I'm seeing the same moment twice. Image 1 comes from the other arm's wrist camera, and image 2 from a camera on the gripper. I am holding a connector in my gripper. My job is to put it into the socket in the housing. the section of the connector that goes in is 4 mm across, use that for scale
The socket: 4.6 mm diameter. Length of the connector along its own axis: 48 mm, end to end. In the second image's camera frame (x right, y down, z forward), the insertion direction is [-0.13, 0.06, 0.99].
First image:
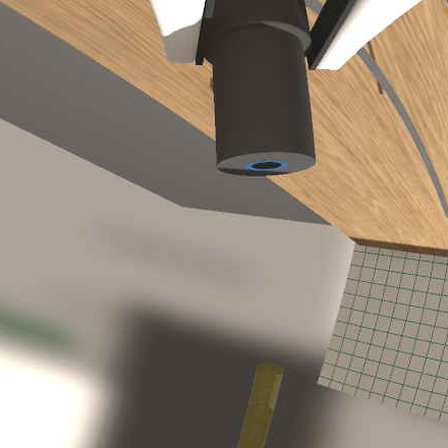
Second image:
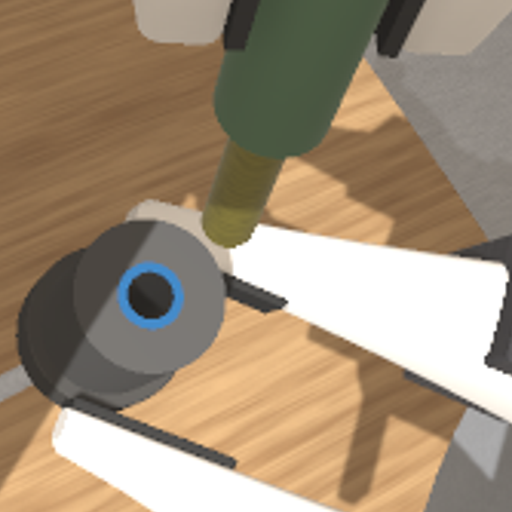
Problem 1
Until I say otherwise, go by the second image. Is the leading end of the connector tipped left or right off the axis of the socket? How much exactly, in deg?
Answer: 7 degrees right

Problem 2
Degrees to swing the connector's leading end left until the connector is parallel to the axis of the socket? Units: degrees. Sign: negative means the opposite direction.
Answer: 7

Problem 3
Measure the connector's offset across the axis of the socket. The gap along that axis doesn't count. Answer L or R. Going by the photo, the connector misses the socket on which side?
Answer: L

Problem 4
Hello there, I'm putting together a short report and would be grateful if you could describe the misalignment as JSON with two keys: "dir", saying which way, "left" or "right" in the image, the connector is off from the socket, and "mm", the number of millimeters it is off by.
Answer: {"dir": "left", "mm": 1.5}

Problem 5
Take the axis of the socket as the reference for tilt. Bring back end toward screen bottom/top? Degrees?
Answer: Toward screen bottom, 12°

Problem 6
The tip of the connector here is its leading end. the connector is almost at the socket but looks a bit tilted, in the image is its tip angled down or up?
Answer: its tip is angled down.

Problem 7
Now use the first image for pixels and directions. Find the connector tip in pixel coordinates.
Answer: (271, 365)

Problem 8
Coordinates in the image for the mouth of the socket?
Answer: (266, 165)

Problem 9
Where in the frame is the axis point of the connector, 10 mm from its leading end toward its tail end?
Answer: (256, 424)

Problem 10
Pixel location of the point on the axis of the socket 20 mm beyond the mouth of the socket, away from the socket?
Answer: (270, 302)

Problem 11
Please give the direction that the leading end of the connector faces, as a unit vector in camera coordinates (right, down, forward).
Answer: [0.15, -0.99, 0.00]

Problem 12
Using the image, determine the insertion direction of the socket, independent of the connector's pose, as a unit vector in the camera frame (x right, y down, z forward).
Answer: [0.00, -0.98, 0.18]

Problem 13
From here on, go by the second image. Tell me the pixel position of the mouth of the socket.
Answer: (150, 295)

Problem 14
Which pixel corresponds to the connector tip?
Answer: (226, 226)

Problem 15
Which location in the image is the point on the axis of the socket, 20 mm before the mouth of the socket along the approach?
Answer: (210, 253)

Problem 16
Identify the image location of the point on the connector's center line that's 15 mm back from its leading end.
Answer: (264, 128)

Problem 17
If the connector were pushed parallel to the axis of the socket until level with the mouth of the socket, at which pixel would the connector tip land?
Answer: (134, 295)

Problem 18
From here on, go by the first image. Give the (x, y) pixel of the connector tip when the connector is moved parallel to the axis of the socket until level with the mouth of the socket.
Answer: (267, 167)
